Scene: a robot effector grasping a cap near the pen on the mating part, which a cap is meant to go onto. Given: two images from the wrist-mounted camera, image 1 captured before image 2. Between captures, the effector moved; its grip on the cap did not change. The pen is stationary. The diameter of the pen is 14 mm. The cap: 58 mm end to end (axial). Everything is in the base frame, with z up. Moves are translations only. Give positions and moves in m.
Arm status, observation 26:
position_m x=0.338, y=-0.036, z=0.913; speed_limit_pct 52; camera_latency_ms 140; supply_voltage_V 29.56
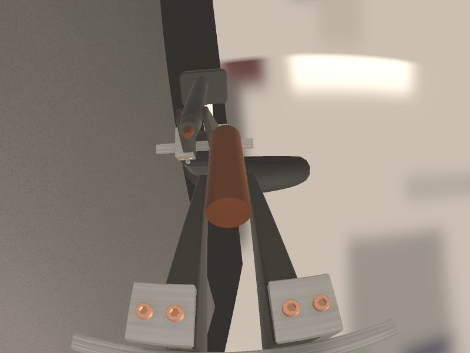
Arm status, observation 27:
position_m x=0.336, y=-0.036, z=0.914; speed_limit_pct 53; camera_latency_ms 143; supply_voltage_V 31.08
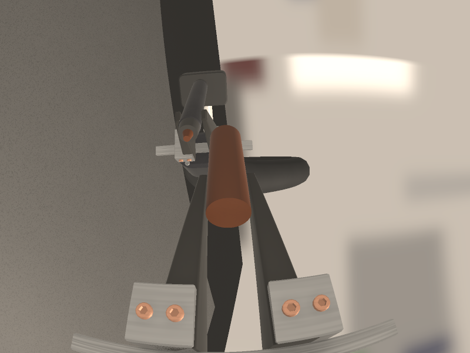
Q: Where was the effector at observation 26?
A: x=0.338, y=-0.036, z=0.913
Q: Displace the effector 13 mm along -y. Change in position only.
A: x=0.000, y=-0.013, z=0.000
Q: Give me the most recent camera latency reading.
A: 143 ms
